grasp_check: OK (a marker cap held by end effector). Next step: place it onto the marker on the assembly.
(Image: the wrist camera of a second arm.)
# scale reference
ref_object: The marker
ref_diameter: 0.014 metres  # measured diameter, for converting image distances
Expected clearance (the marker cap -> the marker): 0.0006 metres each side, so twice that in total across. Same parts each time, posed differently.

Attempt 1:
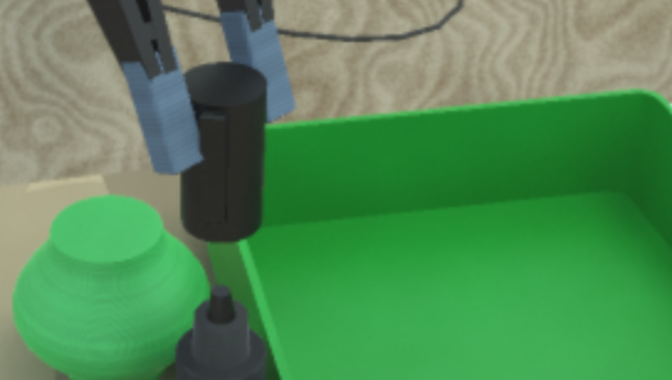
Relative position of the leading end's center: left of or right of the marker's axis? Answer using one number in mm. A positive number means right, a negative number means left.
0
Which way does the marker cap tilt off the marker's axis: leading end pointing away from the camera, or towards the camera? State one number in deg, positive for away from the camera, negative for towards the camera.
0

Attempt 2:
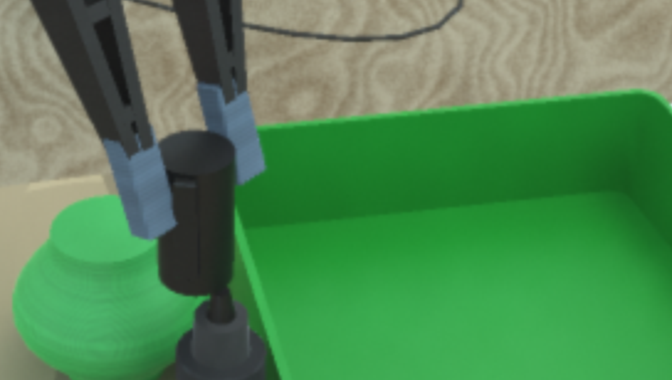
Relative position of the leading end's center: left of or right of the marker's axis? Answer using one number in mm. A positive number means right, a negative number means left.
-6
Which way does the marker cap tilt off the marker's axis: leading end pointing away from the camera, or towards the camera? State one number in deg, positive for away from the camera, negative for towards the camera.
0

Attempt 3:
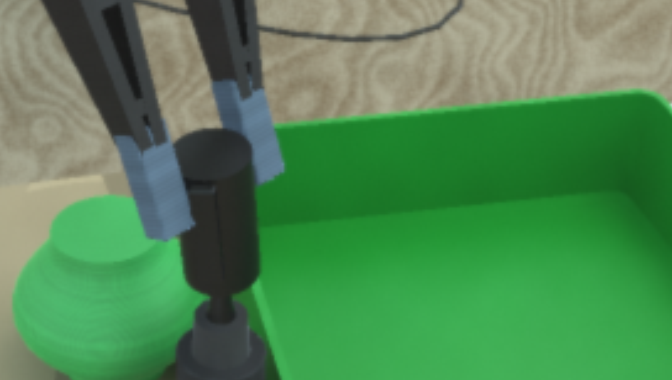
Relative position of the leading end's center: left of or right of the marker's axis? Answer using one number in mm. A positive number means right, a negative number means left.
0
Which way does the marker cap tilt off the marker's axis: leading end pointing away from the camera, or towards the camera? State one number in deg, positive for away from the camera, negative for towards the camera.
5

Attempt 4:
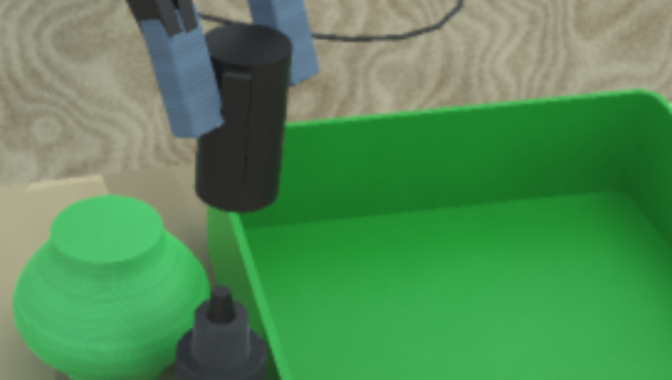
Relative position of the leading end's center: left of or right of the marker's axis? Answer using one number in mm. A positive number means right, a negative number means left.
3
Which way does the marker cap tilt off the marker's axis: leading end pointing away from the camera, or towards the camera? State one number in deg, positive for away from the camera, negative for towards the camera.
-1

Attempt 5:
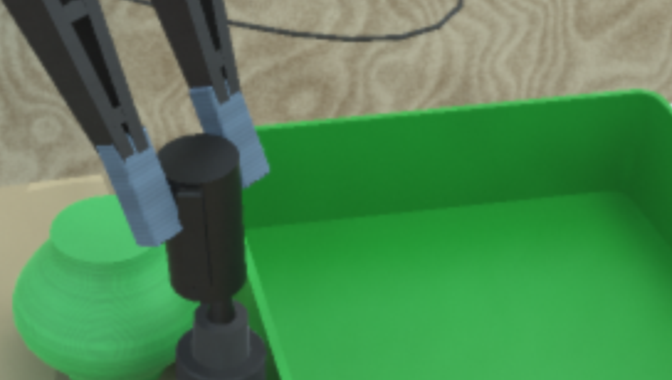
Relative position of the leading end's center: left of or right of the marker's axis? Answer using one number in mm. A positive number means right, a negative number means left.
-3
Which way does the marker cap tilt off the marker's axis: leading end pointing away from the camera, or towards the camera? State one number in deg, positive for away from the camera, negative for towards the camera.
3

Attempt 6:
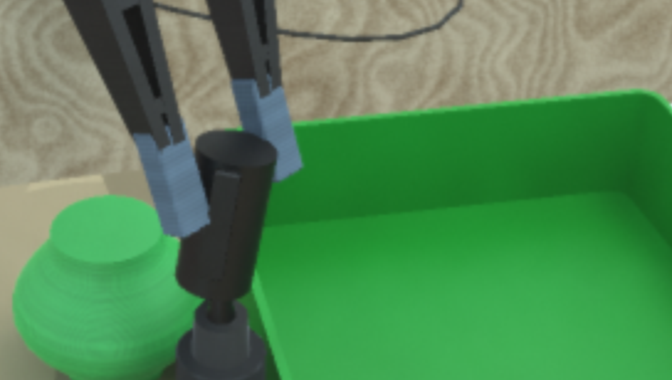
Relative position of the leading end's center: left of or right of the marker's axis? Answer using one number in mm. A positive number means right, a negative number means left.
-2
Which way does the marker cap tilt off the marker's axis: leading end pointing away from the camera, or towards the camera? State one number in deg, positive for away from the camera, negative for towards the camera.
-7

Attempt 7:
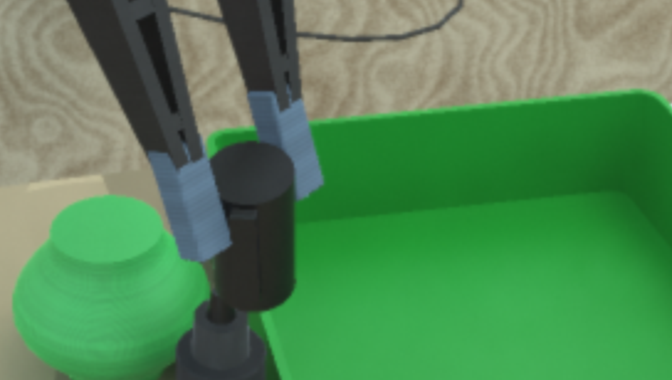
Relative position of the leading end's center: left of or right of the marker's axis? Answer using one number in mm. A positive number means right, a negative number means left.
7
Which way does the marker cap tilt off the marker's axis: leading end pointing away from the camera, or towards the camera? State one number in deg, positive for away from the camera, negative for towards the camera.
11

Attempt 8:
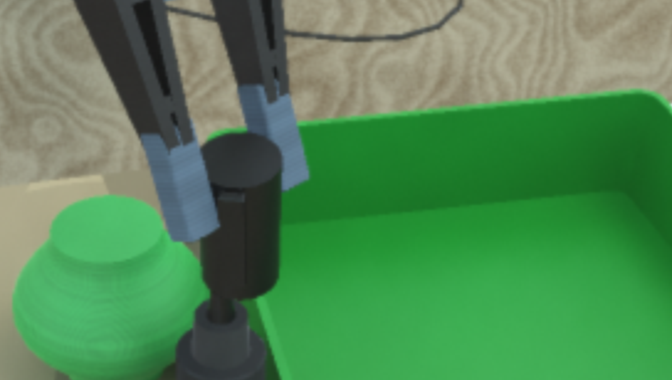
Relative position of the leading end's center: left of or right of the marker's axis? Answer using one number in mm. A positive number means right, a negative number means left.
4
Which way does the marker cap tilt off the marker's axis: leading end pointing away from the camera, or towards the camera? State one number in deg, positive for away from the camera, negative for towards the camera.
7
